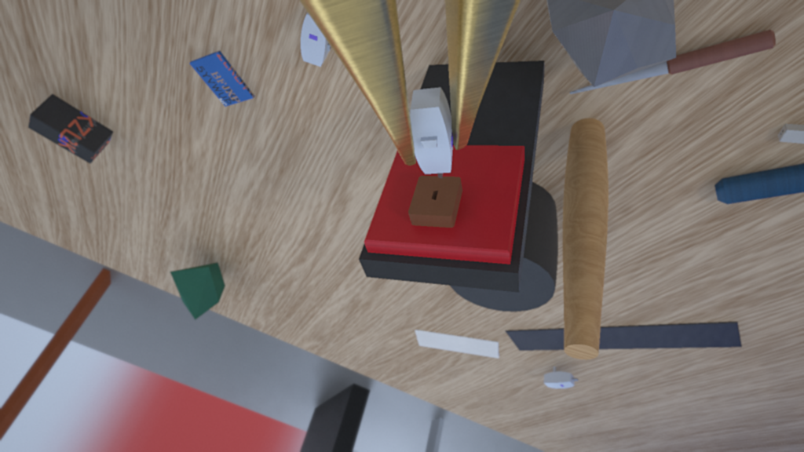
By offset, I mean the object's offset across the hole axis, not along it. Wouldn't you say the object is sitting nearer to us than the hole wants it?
Yes
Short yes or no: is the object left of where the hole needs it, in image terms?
No
